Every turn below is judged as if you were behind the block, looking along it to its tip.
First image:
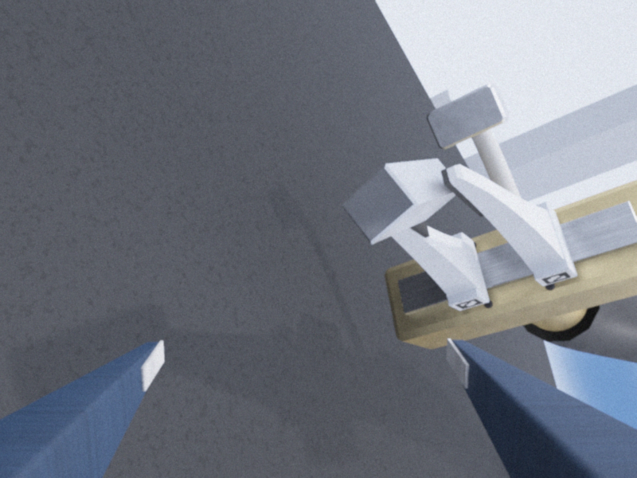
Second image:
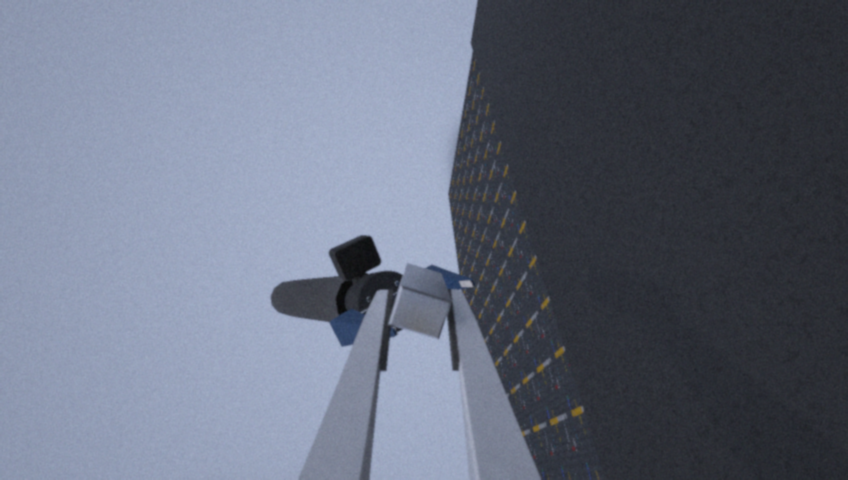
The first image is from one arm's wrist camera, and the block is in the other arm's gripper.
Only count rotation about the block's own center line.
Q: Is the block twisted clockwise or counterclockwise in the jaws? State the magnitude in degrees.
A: clockwise, 18°

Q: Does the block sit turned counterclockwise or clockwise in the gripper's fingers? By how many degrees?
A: clockwise, 18°
